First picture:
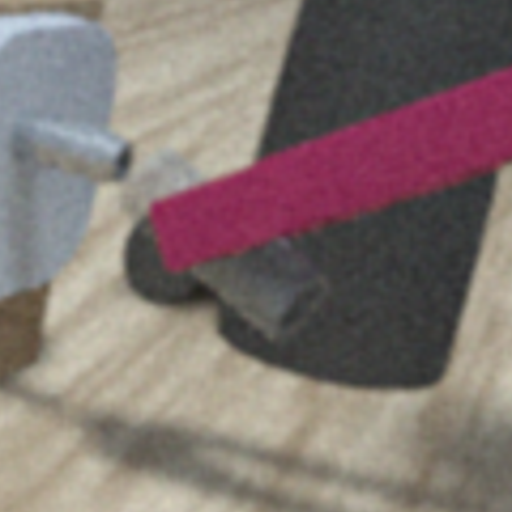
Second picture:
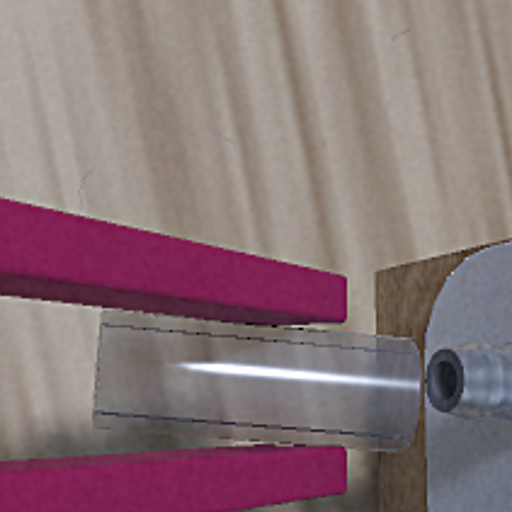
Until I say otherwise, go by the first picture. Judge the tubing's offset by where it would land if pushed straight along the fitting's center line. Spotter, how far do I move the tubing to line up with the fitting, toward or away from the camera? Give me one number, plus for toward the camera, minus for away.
+1.8 mm
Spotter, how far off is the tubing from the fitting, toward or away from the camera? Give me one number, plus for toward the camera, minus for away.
-1.8 mm
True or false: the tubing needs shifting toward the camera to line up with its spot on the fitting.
True
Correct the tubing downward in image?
No
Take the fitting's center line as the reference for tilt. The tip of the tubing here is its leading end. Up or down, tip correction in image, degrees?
Down 21°
